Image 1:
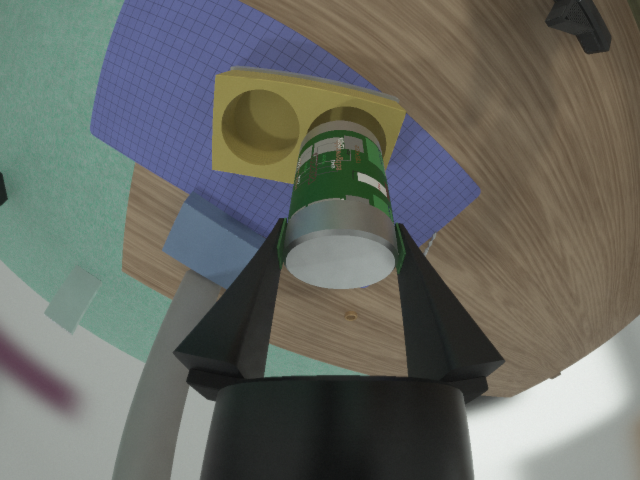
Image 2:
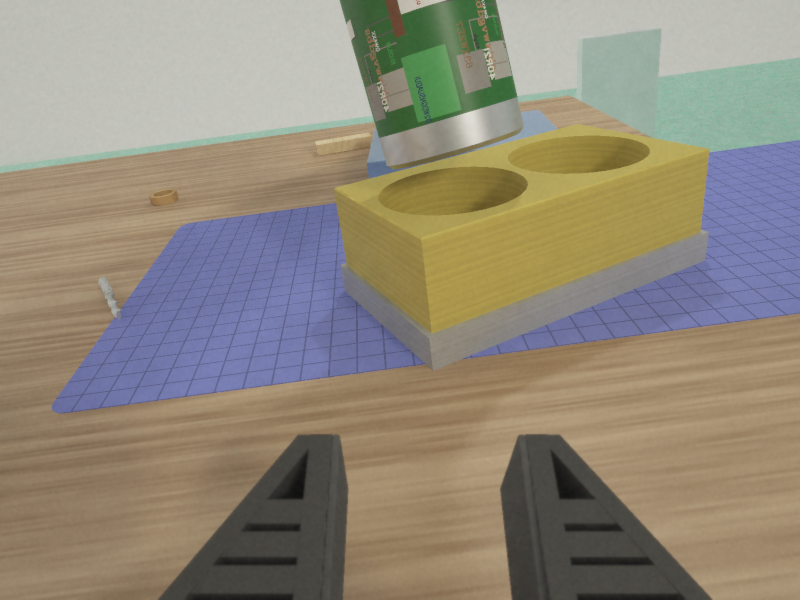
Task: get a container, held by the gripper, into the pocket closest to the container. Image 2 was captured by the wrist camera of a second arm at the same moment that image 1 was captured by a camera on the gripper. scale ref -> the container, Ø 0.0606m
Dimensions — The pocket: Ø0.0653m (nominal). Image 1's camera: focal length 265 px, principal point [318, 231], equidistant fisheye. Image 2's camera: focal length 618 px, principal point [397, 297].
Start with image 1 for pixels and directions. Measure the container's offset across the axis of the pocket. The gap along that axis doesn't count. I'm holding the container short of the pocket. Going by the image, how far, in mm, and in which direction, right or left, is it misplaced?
5 mm, left
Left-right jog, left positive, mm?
-5 mm
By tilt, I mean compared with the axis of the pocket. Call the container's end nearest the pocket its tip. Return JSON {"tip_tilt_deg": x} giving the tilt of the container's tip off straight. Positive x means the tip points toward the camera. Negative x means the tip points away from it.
{"tip_tilt_deg": 14.6}
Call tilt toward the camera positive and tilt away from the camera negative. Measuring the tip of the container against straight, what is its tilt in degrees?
+14.6°
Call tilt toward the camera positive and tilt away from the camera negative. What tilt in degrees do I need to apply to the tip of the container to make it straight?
-14.6°
